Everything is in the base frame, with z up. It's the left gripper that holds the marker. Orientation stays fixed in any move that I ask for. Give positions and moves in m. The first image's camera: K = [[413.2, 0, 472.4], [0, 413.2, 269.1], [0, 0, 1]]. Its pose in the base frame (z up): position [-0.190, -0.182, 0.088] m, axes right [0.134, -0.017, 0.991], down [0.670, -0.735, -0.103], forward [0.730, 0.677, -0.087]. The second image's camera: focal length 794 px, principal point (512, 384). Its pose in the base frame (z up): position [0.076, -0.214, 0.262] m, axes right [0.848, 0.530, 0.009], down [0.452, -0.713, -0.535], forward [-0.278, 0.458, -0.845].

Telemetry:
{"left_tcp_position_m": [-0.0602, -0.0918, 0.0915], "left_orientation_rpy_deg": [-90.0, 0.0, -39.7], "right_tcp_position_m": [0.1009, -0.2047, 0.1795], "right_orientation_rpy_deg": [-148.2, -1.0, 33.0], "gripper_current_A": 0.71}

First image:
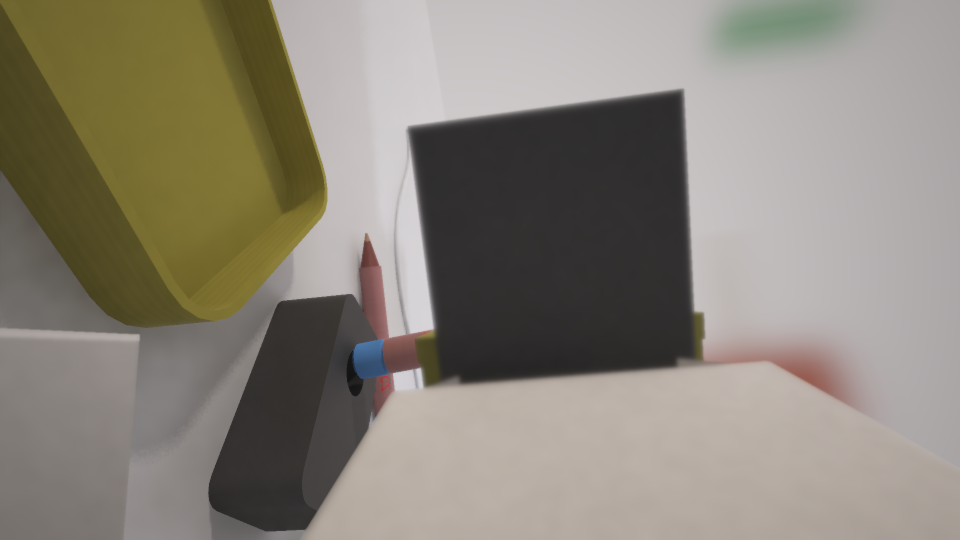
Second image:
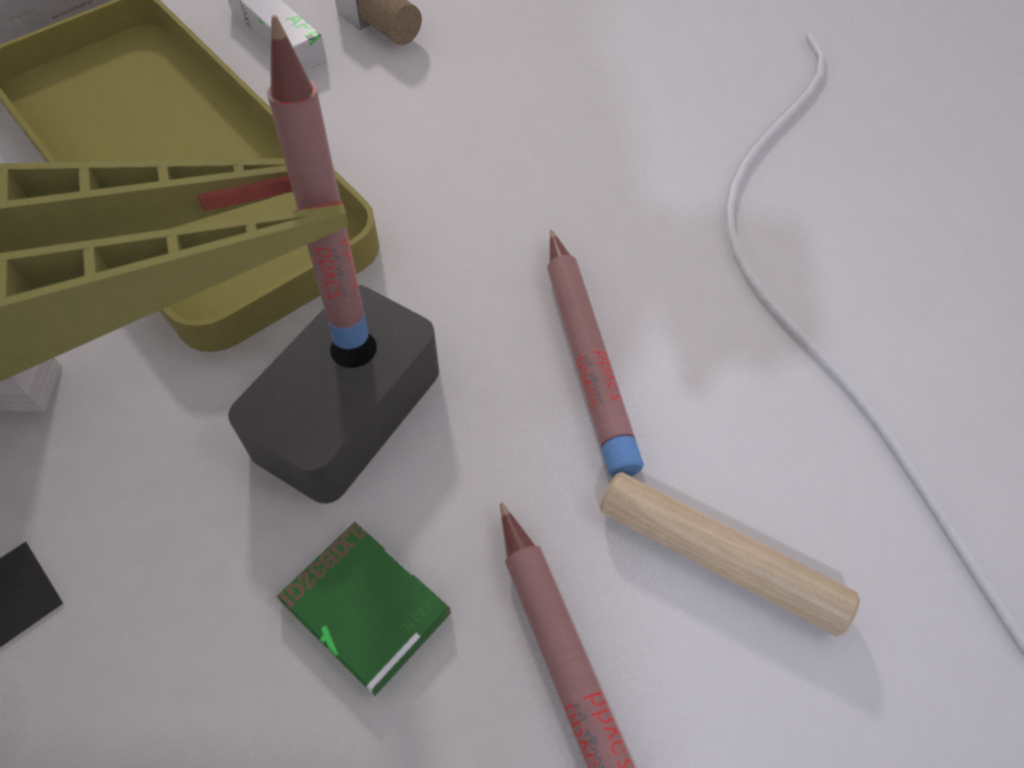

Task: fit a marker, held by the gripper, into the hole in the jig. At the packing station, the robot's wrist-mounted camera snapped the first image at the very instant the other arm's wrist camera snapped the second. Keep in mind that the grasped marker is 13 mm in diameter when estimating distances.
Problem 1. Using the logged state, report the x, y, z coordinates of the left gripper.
[-0.0602, -0.0918, 0.0915]
